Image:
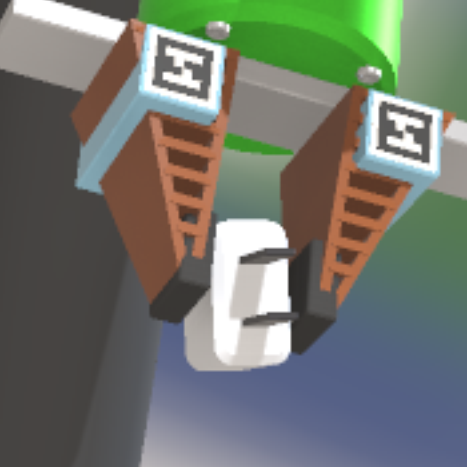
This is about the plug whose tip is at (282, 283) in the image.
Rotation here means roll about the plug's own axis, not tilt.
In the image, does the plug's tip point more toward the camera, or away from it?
Toward
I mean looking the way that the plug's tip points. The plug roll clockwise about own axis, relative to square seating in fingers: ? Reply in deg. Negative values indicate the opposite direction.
14
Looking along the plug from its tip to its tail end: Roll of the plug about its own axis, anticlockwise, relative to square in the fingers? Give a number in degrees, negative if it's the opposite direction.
14
